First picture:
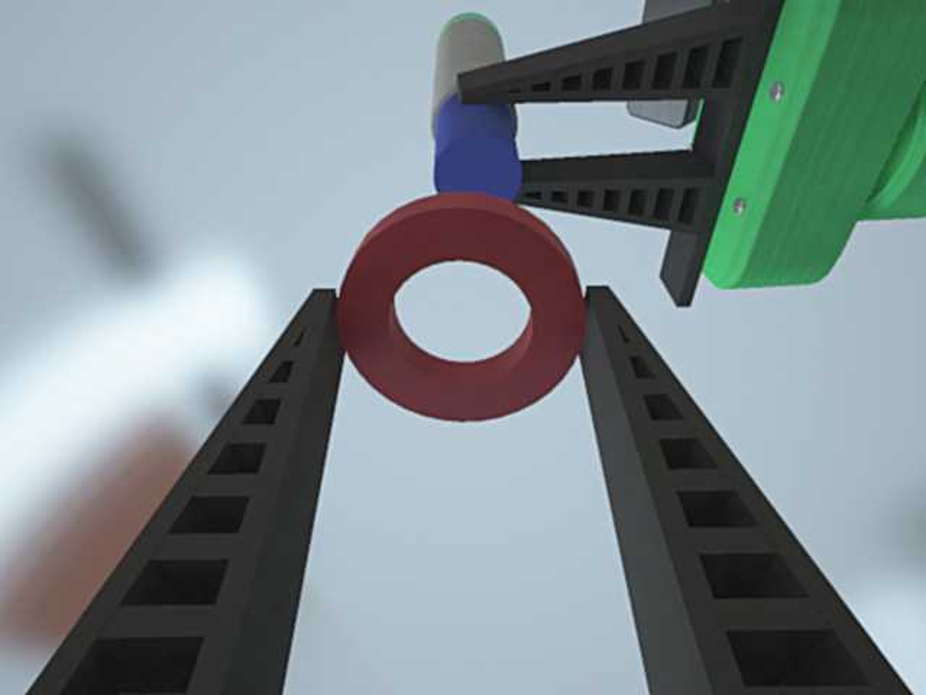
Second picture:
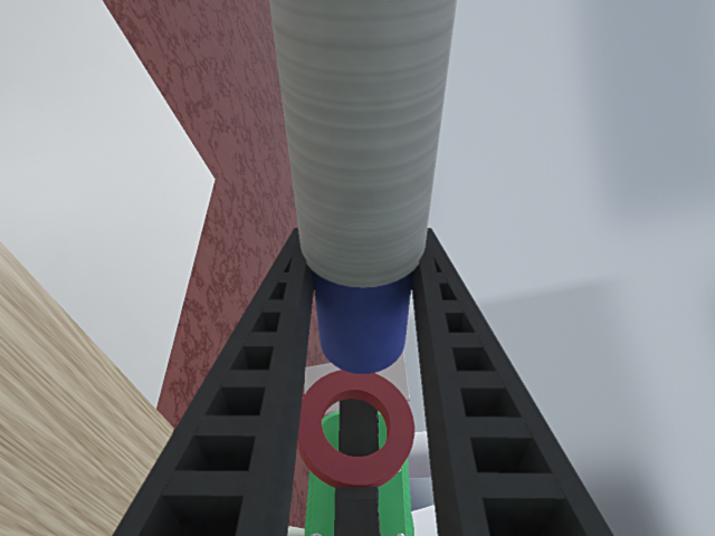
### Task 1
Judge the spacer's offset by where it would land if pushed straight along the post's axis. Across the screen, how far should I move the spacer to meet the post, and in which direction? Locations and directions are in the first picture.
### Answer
4.4 mm to the right
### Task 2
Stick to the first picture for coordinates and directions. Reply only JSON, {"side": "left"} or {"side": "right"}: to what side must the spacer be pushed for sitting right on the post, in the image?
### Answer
{"side": "right"}
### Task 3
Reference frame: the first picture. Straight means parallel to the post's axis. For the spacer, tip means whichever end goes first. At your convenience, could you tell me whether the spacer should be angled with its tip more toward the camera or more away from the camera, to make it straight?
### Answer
Toward
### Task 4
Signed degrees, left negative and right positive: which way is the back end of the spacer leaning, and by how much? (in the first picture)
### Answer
-2.8°
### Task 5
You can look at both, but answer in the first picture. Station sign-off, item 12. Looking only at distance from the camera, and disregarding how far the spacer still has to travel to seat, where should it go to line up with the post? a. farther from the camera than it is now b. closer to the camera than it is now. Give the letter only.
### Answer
a
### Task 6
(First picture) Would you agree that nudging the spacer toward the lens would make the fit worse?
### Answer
Yes
